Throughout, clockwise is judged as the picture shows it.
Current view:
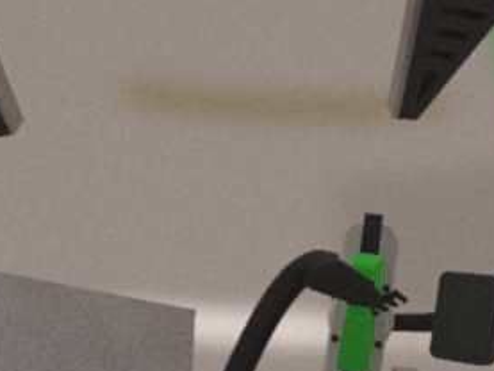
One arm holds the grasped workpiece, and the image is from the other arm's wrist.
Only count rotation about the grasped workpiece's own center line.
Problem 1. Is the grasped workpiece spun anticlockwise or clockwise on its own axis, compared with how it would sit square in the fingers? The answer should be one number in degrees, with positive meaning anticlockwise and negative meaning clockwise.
+31
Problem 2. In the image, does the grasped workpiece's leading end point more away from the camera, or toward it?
Toward
